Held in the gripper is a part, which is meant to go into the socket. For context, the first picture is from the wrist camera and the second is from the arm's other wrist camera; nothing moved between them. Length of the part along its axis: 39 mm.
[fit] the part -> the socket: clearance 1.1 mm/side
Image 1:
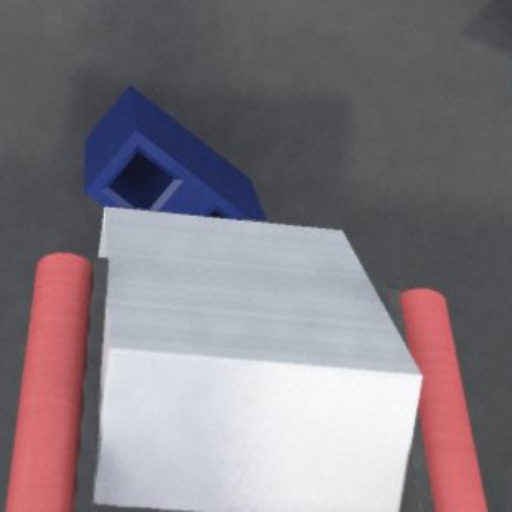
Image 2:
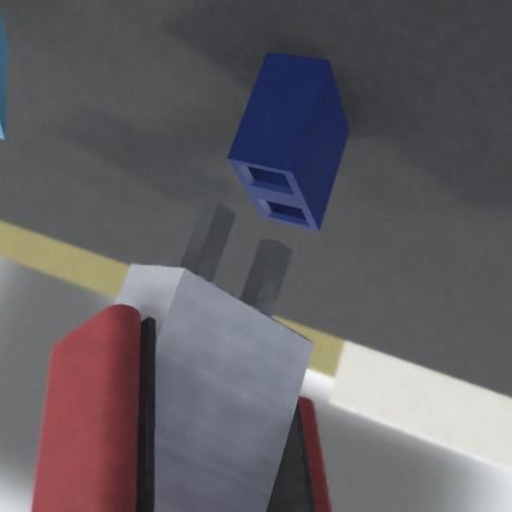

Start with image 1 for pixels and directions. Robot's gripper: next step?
Twist the part 32° clockwise, as seen from its tail end. Move the part 2.4 mm left. Then push it straight in.
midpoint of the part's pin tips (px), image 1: (203, 229)
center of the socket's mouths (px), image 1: (179, 215)
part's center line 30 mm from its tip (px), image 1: (240, 375)
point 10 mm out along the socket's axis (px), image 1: (187, 251)
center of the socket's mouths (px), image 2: (275, 197)
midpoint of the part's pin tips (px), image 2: (248, 227)
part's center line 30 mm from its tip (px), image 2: (177, 434)
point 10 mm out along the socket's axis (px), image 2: (255, 258)
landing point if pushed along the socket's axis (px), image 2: (261, 190)
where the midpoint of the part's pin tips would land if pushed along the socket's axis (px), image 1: (198, 208)
